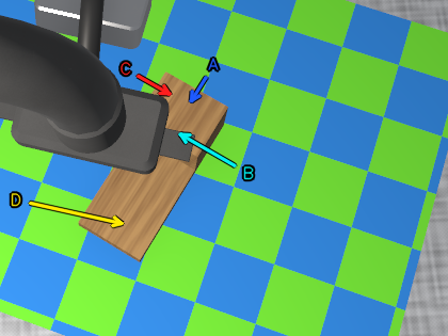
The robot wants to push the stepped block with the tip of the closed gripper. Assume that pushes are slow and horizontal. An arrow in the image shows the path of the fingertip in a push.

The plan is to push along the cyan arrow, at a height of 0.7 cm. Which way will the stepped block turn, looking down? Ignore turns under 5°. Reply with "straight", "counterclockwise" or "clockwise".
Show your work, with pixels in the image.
The push goes from [234, 165] to [180, 134].
In the image, it goes mostly left.
The center of mass is at [168, 144]. Projected to the push's height, it's at [167, 148].
The push's line passes above the center of mass.
Pushing left, above the center of mass, turns it counterclockwise.
Answer: counterclockwise
